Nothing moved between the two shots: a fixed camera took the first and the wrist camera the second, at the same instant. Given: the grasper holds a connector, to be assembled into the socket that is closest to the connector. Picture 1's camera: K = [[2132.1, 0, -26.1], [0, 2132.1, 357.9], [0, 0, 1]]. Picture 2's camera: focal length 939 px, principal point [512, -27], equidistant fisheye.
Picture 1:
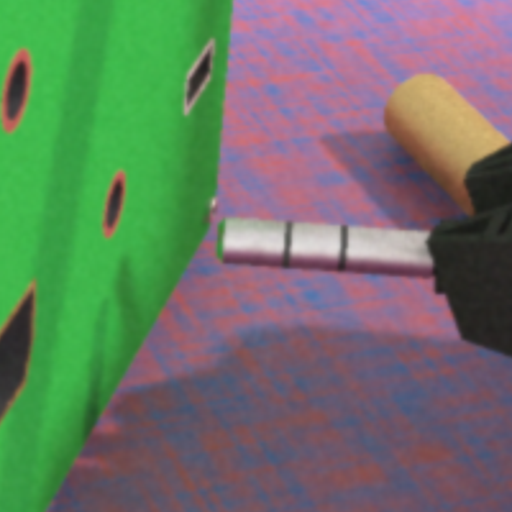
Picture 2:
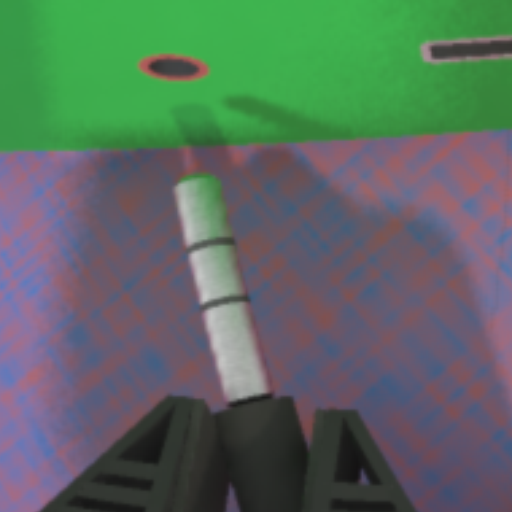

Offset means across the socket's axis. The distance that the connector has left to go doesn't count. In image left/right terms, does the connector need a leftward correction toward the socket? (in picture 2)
Yes

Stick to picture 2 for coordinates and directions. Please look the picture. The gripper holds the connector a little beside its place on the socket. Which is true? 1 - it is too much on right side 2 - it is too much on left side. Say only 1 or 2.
1

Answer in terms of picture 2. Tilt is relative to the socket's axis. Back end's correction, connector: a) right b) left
b

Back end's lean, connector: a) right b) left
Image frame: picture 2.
a

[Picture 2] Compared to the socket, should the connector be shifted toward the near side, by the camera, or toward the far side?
Toward the near side, 2.7 mm.

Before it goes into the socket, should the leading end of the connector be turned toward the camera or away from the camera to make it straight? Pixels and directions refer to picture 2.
toward

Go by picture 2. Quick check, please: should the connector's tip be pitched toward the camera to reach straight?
Yes
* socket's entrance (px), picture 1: [114, 204]
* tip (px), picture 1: [217, 239]
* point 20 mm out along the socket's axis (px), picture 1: [255, 233]
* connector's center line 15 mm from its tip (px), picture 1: [327, 247]
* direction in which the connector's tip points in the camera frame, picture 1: [-0.99, -0.08, 0.10]
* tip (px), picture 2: [195, 179]
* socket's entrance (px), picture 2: [173, 67]
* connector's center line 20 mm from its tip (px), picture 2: [231, 328]
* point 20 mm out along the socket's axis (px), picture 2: [167, 217]
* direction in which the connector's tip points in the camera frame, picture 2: [-0.32, -0.85, 0.43]
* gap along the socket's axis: 14.2 mm
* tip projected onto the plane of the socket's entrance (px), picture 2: [199, 77]
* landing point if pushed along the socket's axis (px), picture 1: [118, 219]

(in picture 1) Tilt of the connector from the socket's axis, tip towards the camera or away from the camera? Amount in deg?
11.8 deg towards

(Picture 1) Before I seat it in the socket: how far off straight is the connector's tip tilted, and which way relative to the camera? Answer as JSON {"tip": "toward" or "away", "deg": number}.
{"tip": "toward", "deg": 11.8}
